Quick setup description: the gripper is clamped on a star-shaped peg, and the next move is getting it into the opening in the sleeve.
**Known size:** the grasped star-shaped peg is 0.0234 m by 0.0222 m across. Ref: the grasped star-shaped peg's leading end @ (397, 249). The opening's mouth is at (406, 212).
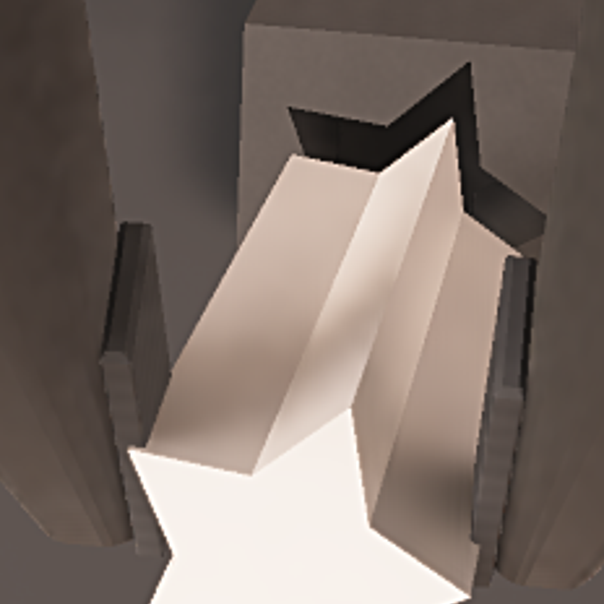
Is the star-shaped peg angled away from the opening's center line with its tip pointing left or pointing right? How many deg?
3.9° right
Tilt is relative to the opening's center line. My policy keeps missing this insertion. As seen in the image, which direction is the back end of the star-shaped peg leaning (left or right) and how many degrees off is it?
Left, 3.9 degrees
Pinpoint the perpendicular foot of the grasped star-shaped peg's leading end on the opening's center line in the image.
(401, 250)
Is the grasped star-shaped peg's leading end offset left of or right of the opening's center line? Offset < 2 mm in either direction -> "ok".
ok
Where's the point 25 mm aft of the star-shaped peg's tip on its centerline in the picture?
(359, 355)
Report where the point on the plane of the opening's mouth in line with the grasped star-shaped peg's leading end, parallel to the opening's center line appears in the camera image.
(403, 212)
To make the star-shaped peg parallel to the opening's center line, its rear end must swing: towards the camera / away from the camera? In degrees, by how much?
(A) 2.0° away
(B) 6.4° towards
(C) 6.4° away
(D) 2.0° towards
D
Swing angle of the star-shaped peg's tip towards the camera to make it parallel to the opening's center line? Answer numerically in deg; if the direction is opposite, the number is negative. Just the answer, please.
-2.0
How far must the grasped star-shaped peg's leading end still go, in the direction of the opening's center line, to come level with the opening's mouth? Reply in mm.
11.3 mm
